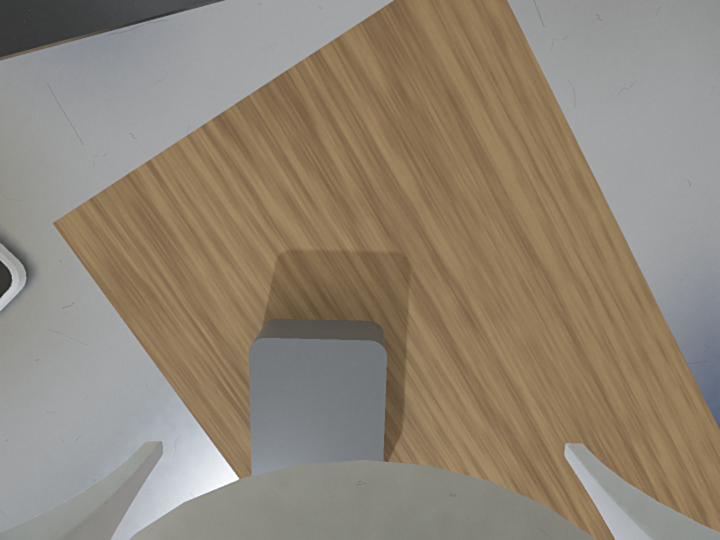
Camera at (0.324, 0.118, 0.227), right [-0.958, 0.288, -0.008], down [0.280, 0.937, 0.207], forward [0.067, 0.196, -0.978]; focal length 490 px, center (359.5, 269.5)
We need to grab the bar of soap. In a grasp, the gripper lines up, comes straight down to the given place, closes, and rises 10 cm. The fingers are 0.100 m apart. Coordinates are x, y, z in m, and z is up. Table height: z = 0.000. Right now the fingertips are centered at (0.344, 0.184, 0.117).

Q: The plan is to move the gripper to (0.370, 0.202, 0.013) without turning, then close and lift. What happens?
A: It's held firmly, and lifts cleanly.

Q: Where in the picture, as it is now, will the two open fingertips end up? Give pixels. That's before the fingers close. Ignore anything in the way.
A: (214, 369) and (428, 370)

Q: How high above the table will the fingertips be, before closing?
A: 0.013 m

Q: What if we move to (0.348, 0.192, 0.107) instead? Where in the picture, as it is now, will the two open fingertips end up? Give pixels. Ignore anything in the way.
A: (174, 455) and (541, 457)

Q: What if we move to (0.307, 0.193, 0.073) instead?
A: (329, 369) and (628, 370)

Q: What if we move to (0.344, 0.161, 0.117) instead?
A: (128, 365) and (545, 367)

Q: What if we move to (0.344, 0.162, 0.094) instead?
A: (167, 336) and (516, 338)

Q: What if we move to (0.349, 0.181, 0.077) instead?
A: (196, 375) and (500, 376)

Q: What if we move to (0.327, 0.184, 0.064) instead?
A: (268, 350) and (553, 351)

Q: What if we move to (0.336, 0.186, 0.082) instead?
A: (232, 384) and (547, 385)
